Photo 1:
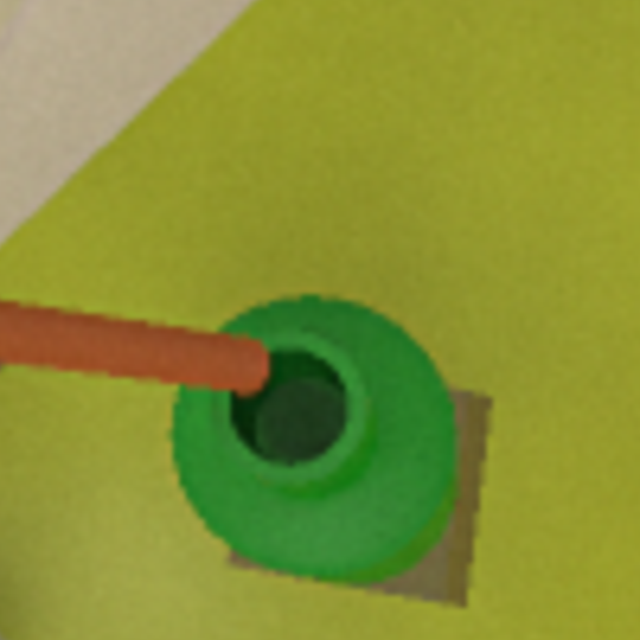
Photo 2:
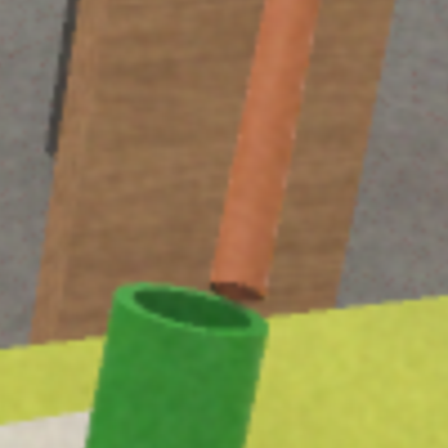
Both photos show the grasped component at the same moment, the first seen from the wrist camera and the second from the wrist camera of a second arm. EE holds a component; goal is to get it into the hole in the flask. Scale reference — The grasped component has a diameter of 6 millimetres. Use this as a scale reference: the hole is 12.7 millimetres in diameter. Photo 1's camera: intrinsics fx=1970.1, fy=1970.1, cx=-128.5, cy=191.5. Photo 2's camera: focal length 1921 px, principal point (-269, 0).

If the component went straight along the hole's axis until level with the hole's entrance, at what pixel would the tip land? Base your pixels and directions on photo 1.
(248, 367)
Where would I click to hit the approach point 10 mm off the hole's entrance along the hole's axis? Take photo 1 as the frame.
(280, 396)
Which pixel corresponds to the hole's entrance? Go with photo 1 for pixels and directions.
(288, 406)
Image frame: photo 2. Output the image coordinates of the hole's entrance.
(191, 309)
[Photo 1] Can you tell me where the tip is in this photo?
(247, 365)
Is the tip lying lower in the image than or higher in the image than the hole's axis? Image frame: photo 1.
Higher
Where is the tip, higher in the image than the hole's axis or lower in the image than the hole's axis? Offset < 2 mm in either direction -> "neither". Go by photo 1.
Higher
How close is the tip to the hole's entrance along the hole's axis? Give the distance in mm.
1.8 mm
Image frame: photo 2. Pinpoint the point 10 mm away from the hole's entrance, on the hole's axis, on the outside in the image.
(209, 219)
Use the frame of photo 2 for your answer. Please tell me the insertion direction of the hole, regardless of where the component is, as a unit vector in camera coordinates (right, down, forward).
[-0.15, 0.98, 0.15]
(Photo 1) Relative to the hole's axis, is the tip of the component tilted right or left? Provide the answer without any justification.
Right
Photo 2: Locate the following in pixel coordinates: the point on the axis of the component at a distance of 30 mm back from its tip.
(283, 48)
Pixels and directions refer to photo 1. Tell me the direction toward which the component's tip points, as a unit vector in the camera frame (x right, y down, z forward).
[0.76, 0.14, 0.63]
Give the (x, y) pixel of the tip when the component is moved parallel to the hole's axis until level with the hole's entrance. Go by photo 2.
(233, 308)
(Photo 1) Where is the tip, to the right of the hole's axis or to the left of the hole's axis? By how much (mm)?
Left, 4.1 mm
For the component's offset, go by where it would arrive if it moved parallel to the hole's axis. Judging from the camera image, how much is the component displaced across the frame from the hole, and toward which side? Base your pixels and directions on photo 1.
4.1 mm toward the left
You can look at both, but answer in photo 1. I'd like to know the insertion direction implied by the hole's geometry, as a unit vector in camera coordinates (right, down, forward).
[0.28, 0.20, 0.94]
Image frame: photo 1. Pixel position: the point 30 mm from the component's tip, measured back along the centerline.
(51, 338)
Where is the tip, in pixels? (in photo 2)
(236, 292)
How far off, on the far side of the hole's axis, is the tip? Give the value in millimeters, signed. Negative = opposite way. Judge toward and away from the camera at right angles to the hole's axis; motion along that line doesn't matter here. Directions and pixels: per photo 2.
4.2
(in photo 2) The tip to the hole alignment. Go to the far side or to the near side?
Near side
